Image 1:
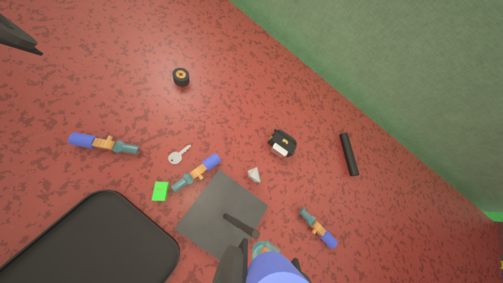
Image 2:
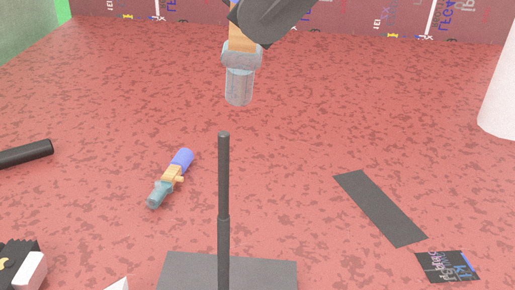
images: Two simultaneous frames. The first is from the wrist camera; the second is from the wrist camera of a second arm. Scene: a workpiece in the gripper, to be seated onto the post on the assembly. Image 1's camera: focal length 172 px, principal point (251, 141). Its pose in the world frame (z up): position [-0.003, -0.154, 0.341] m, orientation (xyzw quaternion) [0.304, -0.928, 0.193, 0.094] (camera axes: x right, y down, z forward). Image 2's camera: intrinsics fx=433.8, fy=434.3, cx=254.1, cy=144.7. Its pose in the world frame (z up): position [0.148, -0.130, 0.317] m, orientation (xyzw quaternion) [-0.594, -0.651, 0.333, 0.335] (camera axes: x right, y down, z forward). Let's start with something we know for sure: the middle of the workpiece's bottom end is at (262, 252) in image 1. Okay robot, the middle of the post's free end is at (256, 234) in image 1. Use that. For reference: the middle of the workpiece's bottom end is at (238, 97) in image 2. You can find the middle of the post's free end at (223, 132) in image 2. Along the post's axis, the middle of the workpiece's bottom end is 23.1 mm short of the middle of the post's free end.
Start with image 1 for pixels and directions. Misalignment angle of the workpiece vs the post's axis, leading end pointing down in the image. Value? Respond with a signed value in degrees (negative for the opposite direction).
6

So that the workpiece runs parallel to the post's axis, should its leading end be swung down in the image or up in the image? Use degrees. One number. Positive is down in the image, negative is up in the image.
-6

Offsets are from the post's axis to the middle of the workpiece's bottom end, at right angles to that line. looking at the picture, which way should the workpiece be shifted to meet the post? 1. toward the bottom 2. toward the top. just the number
2

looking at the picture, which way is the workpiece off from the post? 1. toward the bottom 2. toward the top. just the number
1

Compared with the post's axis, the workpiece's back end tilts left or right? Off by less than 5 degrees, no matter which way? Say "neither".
left
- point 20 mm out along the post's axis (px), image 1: (264, 239)
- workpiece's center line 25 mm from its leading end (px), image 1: (264, 260)
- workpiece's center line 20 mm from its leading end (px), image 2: (240, 69)
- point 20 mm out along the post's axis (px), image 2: (223, 102)
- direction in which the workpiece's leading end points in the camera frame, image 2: [-0.09, 0.62, 0.78]
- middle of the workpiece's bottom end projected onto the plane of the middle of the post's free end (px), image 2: (237, 132)
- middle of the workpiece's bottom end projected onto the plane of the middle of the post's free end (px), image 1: (252, 244)

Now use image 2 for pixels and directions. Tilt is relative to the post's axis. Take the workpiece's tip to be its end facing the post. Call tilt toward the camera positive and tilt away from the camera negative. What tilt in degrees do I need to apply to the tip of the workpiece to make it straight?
+18°

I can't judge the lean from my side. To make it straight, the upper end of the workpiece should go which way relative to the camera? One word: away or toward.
away
